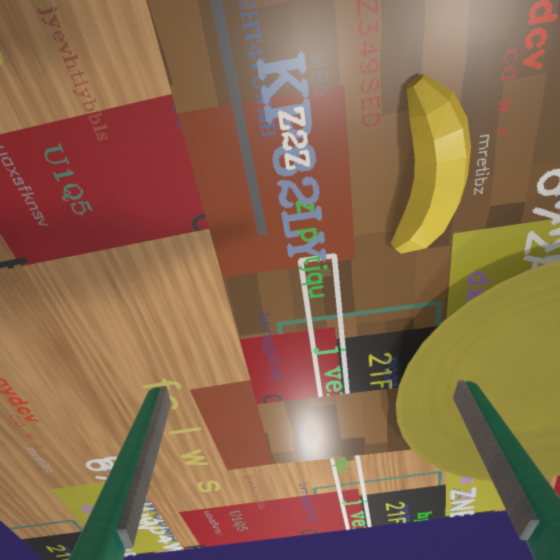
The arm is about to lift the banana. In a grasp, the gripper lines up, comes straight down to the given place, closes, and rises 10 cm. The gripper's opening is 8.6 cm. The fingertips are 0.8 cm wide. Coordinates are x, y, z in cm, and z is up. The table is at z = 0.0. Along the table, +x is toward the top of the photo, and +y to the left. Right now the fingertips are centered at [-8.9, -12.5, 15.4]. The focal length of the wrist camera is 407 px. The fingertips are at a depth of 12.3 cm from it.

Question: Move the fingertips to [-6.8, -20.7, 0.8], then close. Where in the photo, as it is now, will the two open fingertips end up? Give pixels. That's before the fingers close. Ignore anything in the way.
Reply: [360, 171] and [508, 169]

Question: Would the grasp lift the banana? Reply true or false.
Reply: true
